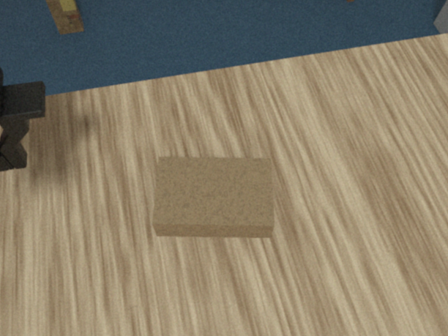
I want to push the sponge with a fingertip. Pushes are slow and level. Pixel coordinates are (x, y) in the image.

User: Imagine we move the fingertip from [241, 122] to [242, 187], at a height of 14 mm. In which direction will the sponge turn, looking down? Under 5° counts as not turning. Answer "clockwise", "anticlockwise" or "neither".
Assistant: clockwise

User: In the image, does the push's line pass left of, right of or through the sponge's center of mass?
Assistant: Right of it

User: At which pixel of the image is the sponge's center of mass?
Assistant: [214, 197]
